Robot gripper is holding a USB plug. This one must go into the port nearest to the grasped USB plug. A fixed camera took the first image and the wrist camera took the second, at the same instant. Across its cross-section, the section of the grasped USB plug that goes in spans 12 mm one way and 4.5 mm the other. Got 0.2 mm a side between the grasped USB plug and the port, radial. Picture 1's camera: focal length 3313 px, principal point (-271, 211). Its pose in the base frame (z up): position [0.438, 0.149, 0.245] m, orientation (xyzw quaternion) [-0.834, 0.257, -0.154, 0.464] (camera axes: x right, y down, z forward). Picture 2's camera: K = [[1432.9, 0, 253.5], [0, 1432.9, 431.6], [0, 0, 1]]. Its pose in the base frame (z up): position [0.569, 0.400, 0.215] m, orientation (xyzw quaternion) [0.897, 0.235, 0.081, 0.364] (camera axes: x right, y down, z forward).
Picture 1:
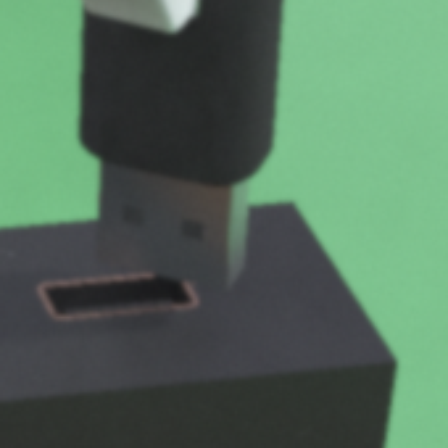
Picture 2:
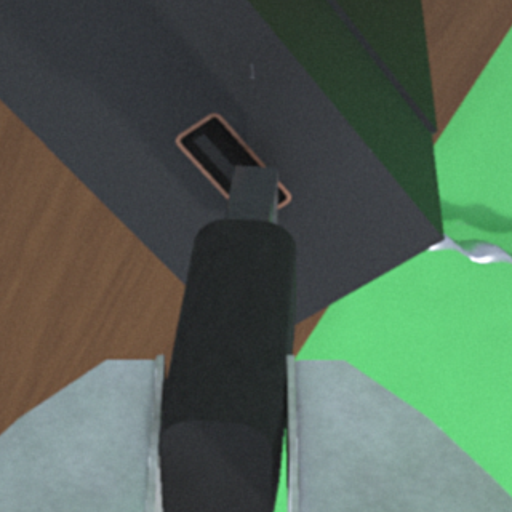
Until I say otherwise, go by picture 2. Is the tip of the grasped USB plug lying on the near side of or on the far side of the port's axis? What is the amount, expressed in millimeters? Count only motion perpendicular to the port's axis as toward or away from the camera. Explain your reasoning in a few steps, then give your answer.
Picture 2: tip at (255, 215), port at (234, 169)
Picture 1: tip at (169, 264), port at (118, 295)
Let g be the gap along the axis, d the offset away from picture 2's camera, and s the offset to the right in picture 2
s ≈ 2.5 mm
In picture 2 it looks 4.5 mm out along the axis: 0.55 g + 0.83 d - 0.01 s = 4.5
In picture 1 it looks 3.1 mm out along the axis: 0.84 g - 0.19 d + 0.5 s = 3.1
Solving: g = 3.0 mm, d = 3.5 mm
Answer: Far side, 3.5 mm

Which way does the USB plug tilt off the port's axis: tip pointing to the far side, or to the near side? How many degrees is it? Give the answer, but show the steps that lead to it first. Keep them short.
If it were straight, the USB plug would be seen about 35° from end-on
It's seen about 34° from end-on
Its back end leans 35 - 34 = 1° to the near side, so its tip points to the far side
Answer: Far side, 1 deg

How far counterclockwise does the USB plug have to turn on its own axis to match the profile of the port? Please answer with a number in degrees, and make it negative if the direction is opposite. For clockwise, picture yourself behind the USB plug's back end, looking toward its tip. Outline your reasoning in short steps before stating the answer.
Across its tip, its midline runs from (234, 214) to (277, 216)
Matched to the port, that would run from (238, 226) to (273, 205)
So it's rolled about 38° clockwise
Answer: 38

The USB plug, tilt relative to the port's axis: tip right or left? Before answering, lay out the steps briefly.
Tip at (255, 215)
30 mm back along its center line: (227, 406)
If it were straight, that would be at (247, 414)
The difference has a component of 19.9 px left
At about 11.38 px/mm, that's 19.9 / 11.38 = 1.7 mm
Its back end leans asin(1.7 / 30) = 3° that way, so its tip points right
Answer: Right
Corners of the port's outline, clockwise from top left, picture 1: (40, 286), (178, 274), (195, 304), (56, 317)
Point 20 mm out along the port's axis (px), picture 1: (137, 93)
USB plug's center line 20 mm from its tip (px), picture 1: (179, 65)
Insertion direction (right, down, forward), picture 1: [-0.02, 0.85, 0.52]
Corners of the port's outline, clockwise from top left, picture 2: (177, 140), (215, 114), (289, 198), (252, 221)
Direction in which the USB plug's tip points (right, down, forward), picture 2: [0.08, -0.67, 0.74]
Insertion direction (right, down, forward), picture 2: [0.03, -0.69, 0.72]
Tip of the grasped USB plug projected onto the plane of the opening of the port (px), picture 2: (256, 199)
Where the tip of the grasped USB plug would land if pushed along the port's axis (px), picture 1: (166, 293)

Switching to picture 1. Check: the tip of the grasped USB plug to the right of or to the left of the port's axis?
Right
